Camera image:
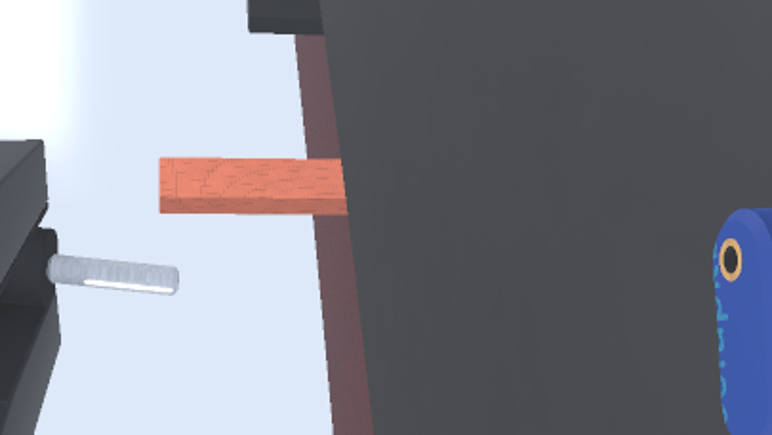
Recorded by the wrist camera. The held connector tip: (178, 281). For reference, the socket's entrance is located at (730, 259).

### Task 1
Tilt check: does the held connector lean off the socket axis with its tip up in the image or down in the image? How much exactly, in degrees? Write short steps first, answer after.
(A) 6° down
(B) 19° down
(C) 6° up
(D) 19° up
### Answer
Tip at (178, 281)
20 mm back along its center line: (35, 266)
If it were straight, that would be at (34, 280)
The difference has a component of 14.1 px up in the image
At about 7.22 px/mm, that's 14.1 / 7.22 = 2.0 mm
Its tail end leans asin(2.0 / 20) = 6° that way, so its tip points down in the image
So: A
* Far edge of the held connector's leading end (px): (178, 281)
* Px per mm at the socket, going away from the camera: 3.3
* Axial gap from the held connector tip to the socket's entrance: 84.7 mm
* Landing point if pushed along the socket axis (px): (735, 263)
